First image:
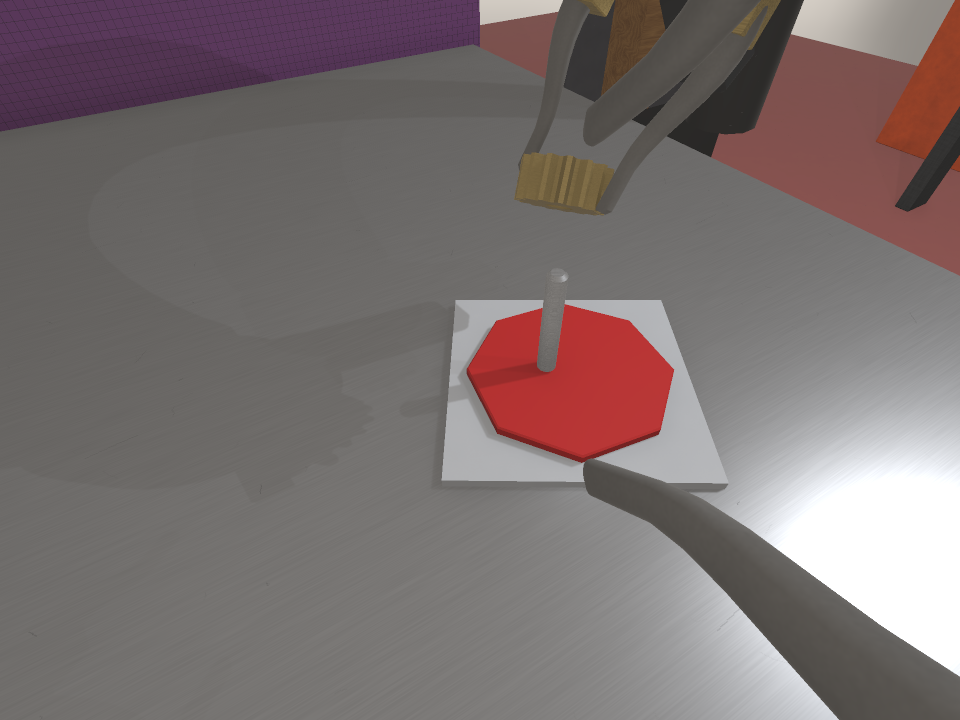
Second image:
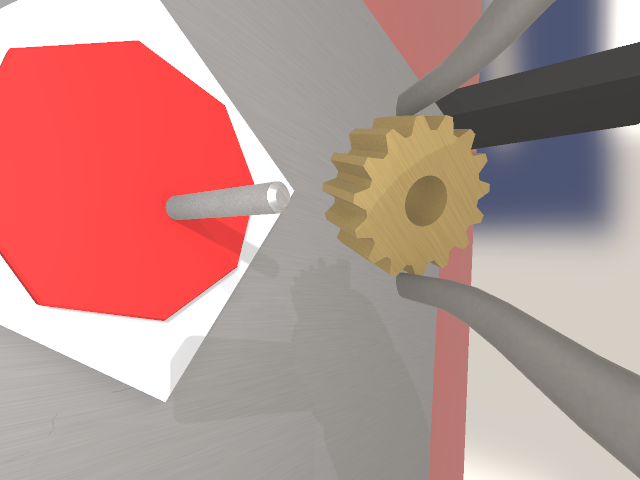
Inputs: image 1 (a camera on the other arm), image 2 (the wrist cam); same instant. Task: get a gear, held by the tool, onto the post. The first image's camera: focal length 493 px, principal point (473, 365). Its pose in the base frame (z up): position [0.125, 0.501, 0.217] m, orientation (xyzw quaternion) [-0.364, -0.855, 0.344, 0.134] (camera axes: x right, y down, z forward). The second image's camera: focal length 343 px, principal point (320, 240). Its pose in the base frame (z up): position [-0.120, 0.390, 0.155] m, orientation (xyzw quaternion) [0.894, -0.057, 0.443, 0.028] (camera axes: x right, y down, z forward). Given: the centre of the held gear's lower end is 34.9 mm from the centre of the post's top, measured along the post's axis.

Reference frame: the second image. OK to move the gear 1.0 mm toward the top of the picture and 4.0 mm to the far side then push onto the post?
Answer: No. That move goes the wrong way. Tilt the gear's back end 12 degrees toward the top of the picture and 32 degrees to the far side, pivoting on its leading end. Move the gear 1.0 mm toward the top of the picture and 4.0 mm to the near side. Then slide it straight on.
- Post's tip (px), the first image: (557, 272)
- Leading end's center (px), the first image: (558, 207)
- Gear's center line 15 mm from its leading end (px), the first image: (566, 169)
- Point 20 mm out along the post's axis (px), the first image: (562, 235)
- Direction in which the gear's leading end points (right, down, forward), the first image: [-0.18, 0.95, 0.25]
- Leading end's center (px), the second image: (386, 189)
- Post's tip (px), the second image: (283, 197)
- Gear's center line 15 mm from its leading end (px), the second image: (421, 199)
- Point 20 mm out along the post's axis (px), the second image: (333, 191)
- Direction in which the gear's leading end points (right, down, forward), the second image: [-0.37, -0.29, 0.88]
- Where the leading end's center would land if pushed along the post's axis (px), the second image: (291, 199)
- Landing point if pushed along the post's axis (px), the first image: (550, 275)
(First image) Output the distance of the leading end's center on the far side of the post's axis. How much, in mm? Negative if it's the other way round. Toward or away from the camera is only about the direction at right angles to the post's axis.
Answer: -2.9
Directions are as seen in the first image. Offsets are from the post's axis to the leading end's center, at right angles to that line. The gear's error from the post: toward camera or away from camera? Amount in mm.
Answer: Toward camera, 2.9 mm.
